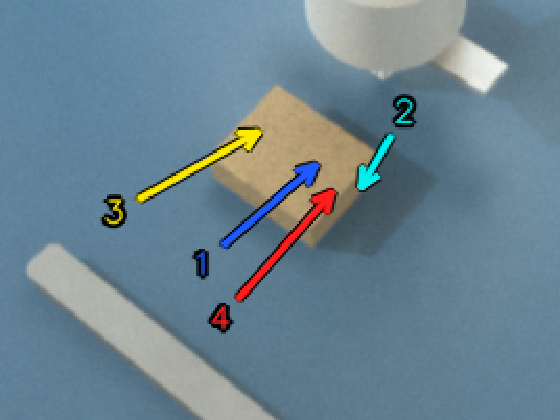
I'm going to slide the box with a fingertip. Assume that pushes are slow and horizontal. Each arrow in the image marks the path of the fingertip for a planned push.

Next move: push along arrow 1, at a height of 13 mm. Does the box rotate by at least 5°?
Yes.
